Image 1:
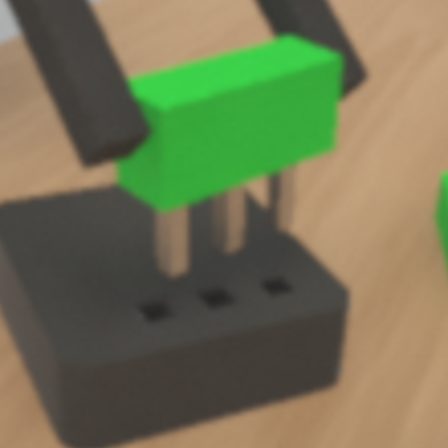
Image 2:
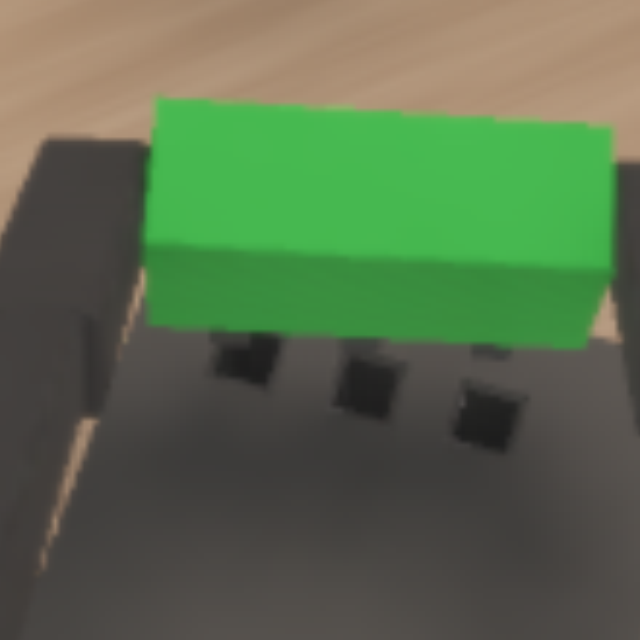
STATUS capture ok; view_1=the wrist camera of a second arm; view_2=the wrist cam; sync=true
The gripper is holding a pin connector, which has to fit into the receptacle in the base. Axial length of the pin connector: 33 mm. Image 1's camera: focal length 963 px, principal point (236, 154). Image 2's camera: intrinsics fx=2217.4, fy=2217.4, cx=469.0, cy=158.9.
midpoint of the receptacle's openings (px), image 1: (218, 295)
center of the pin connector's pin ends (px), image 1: (228, 245)
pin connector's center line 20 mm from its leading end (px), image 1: (230, 142)
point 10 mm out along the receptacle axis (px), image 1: (221, 247)
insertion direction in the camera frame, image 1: [-0.06, 0.91, 0.42]
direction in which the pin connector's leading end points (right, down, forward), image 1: [-0.02, 0.90, 0.43]
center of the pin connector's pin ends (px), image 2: (361, 334)
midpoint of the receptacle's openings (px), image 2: (367, 385)
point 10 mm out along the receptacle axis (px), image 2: (368, 347)
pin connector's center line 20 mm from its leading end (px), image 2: (374, 248)
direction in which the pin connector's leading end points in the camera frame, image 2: [-0.10, 0.43, 0.90]
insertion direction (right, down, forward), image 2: [-0.05, 0.45, 0.89]
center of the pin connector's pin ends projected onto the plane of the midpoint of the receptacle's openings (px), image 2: (360, 375)
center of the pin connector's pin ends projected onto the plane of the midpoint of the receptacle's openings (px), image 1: (225, 297)

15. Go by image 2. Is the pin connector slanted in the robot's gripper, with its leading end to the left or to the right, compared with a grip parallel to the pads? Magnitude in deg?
left, 3 degrees

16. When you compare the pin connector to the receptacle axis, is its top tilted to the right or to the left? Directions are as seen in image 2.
right

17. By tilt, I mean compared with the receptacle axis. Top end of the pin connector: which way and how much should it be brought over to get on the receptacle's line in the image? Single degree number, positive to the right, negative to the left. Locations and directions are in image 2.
-3°

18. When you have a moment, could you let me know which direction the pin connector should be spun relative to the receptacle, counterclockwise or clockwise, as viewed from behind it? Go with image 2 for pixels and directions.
Clockwise

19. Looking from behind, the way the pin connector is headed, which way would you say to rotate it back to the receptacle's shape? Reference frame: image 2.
Clockwise.

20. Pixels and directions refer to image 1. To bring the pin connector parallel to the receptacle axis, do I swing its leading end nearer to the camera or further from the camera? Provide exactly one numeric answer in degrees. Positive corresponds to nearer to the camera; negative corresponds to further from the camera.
1

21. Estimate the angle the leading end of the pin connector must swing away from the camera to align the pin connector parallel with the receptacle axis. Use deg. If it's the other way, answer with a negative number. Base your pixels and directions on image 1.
-1
